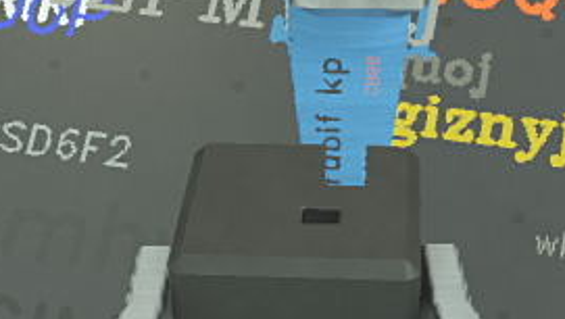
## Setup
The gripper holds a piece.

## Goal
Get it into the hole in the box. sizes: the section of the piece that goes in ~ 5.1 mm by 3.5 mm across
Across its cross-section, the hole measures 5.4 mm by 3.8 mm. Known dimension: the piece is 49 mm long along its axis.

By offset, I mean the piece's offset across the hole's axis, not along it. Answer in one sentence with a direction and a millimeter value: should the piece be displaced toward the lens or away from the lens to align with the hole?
It should be displaced 7.6 mm away from the lens.

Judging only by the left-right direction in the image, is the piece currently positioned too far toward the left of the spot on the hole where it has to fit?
No

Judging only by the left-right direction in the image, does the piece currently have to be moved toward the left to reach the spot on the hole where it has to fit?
Yes

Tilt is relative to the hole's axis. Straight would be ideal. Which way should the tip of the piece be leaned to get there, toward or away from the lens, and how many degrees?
Away from the lens, 4.9°
